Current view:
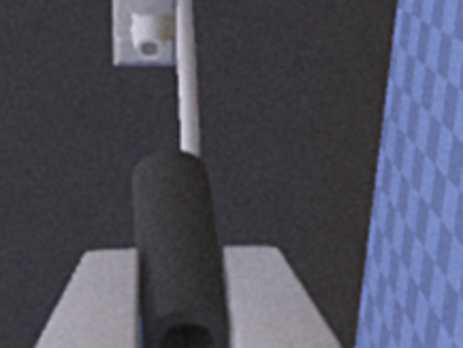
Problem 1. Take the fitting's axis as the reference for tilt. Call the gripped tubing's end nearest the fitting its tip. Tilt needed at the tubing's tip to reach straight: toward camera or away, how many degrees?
Toward, 6°
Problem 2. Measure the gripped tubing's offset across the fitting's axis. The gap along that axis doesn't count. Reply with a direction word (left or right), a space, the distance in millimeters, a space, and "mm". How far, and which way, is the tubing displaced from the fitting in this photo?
right 2.8 mm
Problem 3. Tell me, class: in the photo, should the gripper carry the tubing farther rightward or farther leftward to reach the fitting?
It should carry it farther leftward.
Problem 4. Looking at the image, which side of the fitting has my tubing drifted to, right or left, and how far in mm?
Right, 2.8 mm
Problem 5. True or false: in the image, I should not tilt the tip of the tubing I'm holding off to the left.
True
